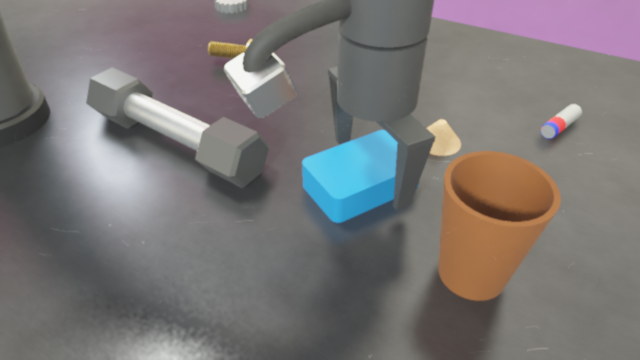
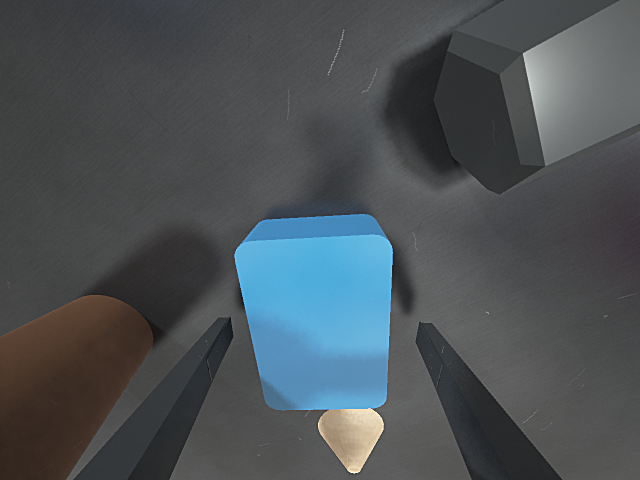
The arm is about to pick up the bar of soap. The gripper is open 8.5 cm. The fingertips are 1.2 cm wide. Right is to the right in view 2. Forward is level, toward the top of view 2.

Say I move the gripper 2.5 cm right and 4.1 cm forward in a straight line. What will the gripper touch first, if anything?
The bar of soap
